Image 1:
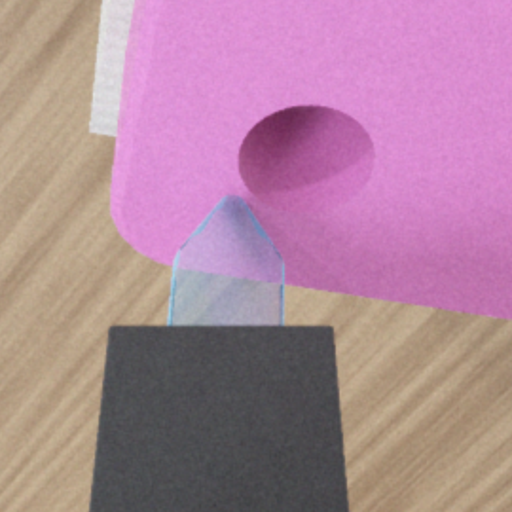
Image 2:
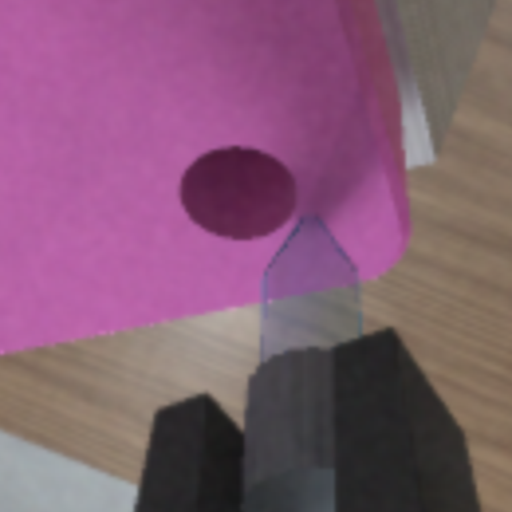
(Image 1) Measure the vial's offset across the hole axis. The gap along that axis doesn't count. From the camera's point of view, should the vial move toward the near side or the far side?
Toward the near side.

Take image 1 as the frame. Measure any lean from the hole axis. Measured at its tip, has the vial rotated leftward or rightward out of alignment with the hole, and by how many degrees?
Rightward, 2°

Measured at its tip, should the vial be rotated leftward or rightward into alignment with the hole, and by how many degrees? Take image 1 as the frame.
Leftward, 2°

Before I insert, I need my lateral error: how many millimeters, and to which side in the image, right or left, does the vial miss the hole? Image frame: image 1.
6.9 mm, left

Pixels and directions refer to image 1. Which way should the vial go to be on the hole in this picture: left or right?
right

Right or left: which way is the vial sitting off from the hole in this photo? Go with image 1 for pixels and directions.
left
